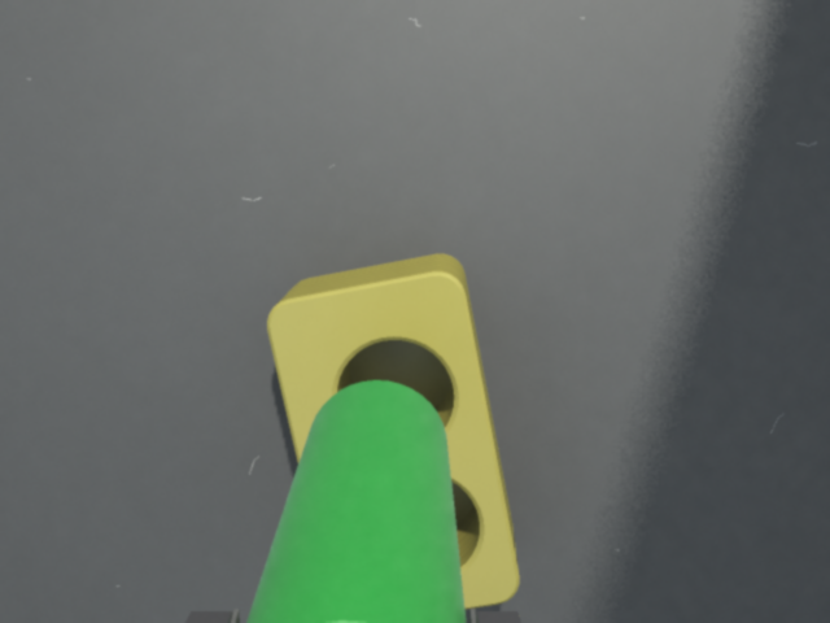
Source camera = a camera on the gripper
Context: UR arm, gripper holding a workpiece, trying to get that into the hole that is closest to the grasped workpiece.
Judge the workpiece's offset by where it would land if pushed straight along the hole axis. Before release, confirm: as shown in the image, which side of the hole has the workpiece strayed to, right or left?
Left
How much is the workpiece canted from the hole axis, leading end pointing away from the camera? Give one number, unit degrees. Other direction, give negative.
1
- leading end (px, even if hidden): x=378, y=444
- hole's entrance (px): x=395, y=398
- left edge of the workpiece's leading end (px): x=319, y=431
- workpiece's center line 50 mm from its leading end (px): x=367, y=545
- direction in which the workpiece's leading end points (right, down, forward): [0.00, -0.20, 0.98]
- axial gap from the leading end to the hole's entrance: 38.4 mm
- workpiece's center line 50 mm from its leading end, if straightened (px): x=352, y=545
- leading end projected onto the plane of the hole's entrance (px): x=390, y=394
